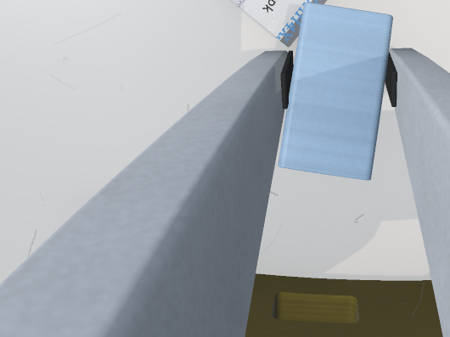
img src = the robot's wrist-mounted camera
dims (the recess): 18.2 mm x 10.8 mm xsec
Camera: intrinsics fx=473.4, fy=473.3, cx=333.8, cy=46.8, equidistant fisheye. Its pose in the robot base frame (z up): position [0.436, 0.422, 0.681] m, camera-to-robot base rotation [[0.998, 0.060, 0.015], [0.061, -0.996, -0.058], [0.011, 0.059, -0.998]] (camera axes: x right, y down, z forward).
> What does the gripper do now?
Tilt the held workpiece's back end 5° left and 14° closer to the camera, pivoting on its tip. Then push it straight in.
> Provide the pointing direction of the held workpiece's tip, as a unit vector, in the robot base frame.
[-0.09, -0.97, 0.23]
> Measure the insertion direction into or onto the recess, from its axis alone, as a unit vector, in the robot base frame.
[0.00, -1.00, 0.00]
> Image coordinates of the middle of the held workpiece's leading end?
(324, 172)
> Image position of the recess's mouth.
(315, 307)
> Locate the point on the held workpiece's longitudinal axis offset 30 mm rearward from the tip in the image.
(346, 20)
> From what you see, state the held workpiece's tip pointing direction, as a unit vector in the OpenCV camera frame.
[-0.15, 0.97, -0.18]
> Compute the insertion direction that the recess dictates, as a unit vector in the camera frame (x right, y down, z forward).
[-0.06, 1.00, 0.06]
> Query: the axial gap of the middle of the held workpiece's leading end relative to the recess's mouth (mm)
31.6 mm
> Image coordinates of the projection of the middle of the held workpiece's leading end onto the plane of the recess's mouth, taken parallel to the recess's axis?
(316, 307)
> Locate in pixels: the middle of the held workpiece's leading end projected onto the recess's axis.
(323, 172)
